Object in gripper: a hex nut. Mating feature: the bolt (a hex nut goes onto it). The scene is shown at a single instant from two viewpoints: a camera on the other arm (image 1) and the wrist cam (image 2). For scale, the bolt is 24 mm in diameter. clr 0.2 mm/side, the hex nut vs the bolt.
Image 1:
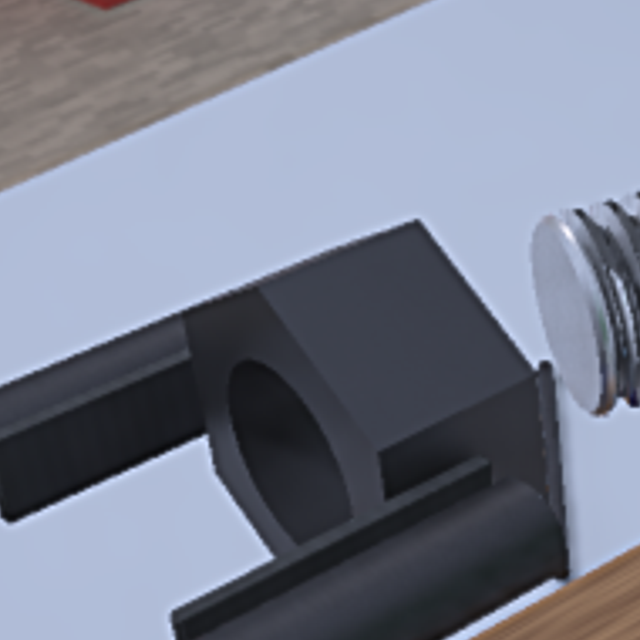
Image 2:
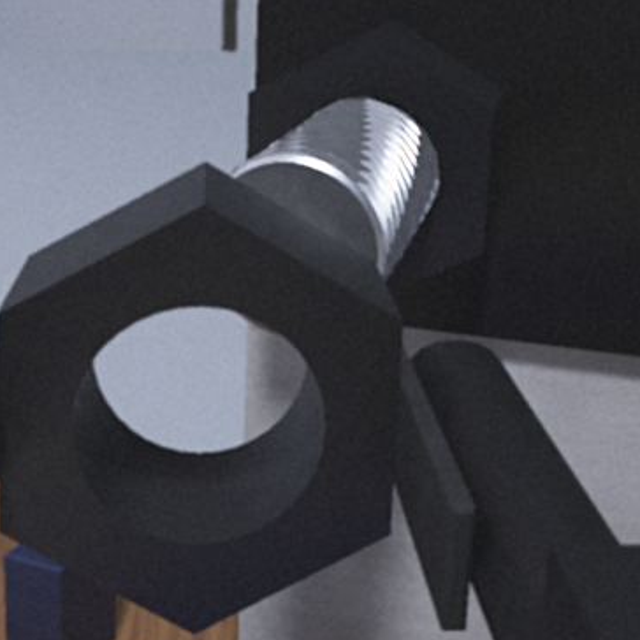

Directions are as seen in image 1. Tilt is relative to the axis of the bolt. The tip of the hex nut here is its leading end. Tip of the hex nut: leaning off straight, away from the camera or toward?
Away
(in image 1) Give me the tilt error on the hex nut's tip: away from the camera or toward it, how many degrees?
Away from the camera, 17°
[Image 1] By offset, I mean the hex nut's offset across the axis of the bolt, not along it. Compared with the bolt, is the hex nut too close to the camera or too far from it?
Too far
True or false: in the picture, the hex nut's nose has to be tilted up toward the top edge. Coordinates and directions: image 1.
False
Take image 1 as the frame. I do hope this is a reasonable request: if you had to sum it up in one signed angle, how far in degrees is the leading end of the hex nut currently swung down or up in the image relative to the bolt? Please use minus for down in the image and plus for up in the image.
+9°
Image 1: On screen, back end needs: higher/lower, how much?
Higher, 9°
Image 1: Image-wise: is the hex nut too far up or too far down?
Too far down
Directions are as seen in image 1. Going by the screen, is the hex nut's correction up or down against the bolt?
The correction is up on the screen.
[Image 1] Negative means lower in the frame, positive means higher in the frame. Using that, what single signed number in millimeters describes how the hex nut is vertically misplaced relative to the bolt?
-4.1 mm
